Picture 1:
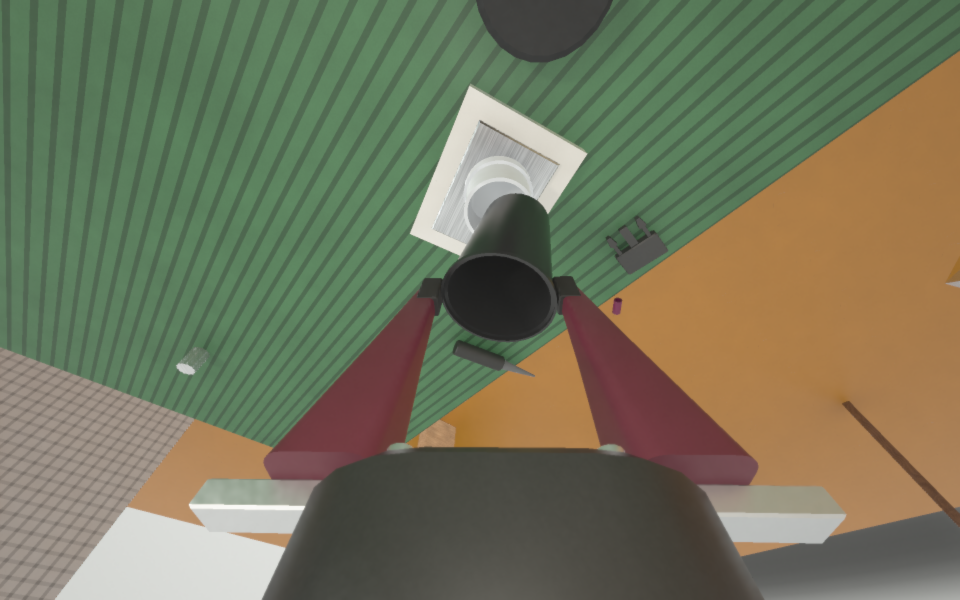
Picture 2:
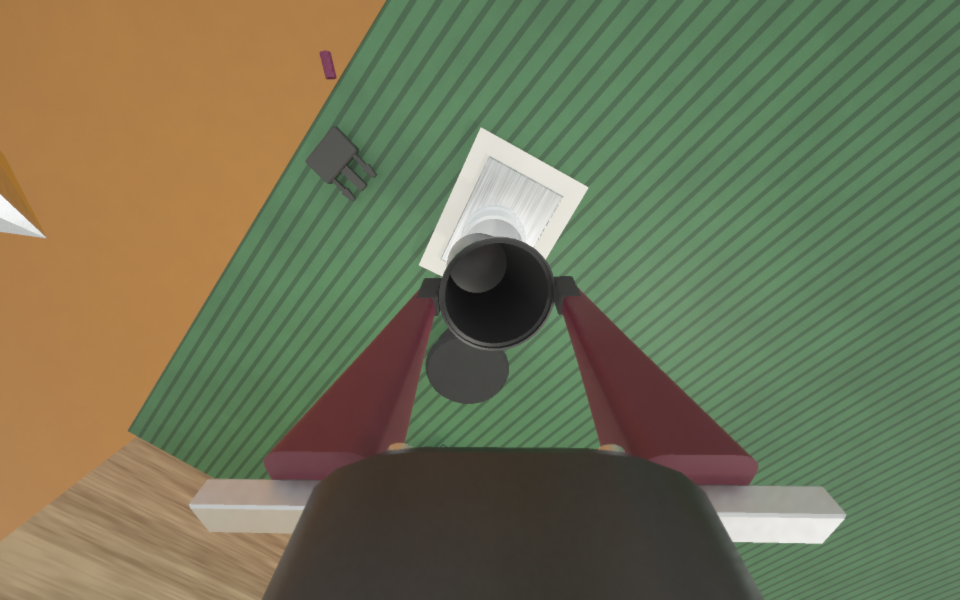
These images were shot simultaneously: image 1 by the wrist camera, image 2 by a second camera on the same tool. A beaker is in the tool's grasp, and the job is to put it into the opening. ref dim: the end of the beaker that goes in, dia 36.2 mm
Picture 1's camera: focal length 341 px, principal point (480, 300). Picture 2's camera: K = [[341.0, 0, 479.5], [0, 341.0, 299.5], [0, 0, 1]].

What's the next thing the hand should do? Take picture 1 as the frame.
Tilt the beaker's tail end 10° right and 3° to the near side, pivoting on its tip. Move the beaker 9.4 mm left and 2.3 mm to the far side. Then push it straight in.
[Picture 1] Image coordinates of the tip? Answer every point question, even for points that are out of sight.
(516, 224)
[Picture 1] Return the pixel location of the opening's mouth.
(498, 213)
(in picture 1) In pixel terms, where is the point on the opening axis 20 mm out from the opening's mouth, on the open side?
(499, 227)
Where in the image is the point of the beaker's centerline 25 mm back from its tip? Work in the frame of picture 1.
(510, 249)
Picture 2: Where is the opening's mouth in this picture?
(493, 249)
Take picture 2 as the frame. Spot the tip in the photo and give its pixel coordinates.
(477, 264)
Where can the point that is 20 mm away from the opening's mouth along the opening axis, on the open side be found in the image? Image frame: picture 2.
(493, 257)
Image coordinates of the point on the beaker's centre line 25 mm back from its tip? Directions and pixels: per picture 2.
(484, 274)
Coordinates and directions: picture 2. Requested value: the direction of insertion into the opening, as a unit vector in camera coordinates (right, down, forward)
[0.04, -0.38, 0.93]
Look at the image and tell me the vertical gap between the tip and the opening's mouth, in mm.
23.6
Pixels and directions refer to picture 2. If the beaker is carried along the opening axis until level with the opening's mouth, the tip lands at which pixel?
(479, 254)
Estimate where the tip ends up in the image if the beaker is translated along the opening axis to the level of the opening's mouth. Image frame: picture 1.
(513, 207)
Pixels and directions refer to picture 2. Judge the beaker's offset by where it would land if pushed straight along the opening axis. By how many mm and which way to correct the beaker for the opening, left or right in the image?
9.1 mm right
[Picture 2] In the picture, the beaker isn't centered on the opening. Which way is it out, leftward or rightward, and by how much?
Leftward, 9.1 mm
